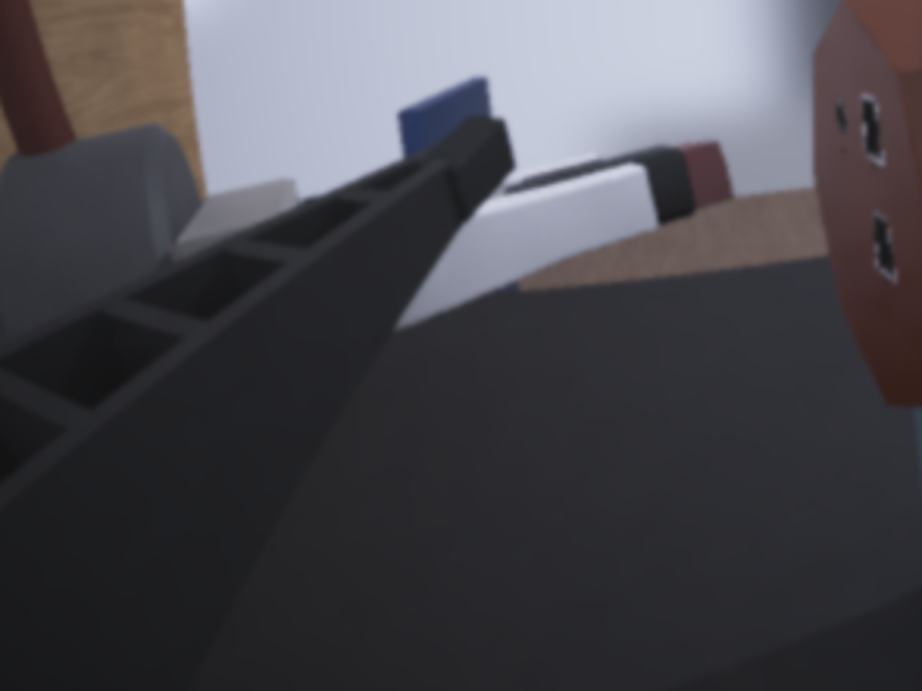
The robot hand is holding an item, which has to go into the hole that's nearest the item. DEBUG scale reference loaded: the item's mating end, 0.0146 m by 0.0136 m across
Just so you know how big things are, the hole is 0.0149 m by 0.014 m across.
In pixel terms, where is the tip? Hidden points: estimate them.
(717, 167)

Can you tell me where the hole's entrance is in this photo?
(871, 128)

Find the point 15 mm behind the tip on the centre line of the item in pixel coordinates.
(663, 183)

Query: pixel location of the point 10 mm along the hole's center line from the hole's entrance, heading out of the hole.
(834, 133)

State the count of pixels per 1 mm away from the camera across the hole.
1.0

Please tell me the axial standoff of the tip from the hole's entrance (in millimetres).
41.0 mm

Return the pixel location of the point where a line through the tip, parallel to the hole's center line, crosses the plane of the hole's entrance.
(871, 146)

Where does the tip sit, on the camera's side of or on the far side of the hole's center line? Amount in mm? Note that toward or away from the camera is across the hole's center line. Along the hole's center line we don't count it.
Hard to tell from this view: probably between 6.0 mm to the camera's side and 7.0 mm to the far side. A closer look or another angle would help.

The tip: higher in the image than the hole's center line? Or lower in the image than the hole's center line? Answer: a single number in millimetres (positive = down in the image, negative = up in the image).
4.8

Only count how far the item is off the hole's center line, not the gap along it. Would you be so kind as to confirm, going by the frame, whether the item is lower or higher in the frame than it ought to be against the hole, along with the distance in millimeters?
Lower, 4.8 mm

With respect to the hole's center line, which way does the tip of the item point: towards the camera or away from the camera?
Away
